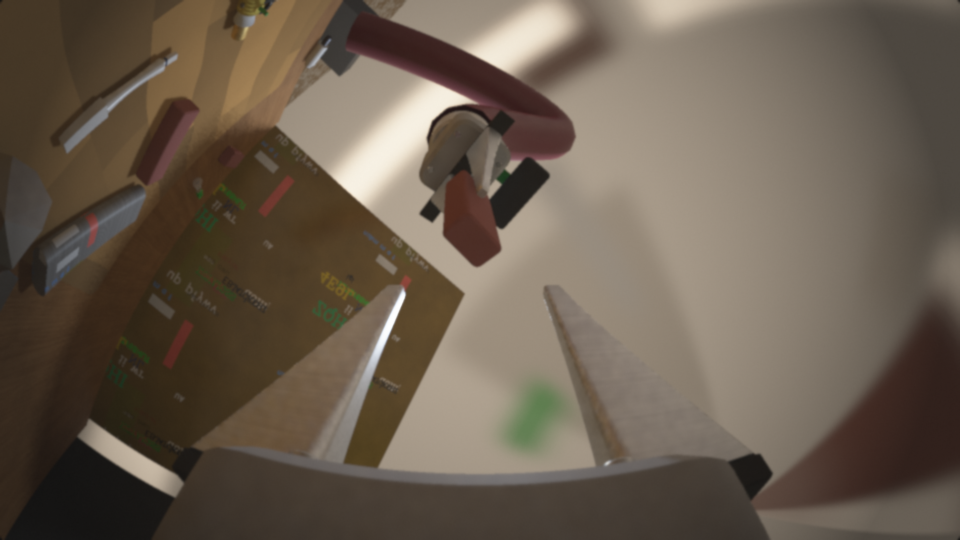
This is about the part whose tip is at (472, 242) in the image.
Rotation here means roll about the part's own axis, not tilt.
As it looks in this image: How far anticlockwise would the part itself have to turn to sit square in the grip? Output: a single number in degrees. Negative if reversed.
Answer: 13
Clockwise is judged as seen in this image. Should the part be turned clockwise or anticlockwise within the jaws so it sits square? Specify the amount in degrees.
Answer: anticlockwise, 13°
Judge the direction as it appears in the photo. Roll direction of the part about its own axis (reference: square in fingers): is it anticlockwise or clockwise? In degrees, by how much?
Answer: clockwise, 13°
